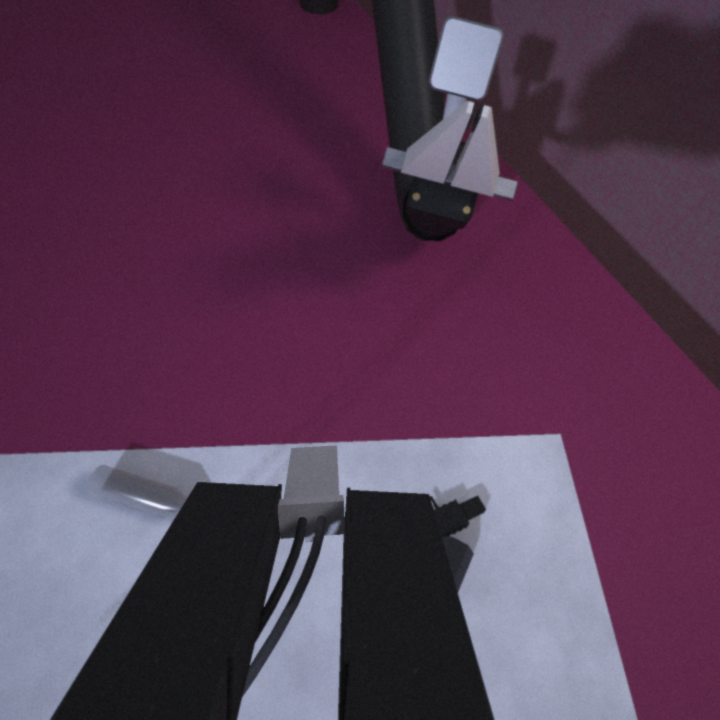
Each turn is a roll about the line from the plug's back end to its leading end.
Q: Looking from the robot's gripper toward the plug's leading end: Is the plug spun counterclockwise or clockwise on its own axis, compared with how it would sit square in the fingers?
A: counterclockwise
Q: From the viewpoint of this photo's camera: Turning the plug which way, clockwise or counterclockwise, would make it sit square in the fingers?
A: clockwise
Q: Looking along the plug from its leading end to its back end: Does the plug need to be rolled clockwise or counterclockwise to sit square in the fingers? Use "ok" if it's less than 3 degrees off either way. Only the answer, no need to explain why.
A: counterclockwise
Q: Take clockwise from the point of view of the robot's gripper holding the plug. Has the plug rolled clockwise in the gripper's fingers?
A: no
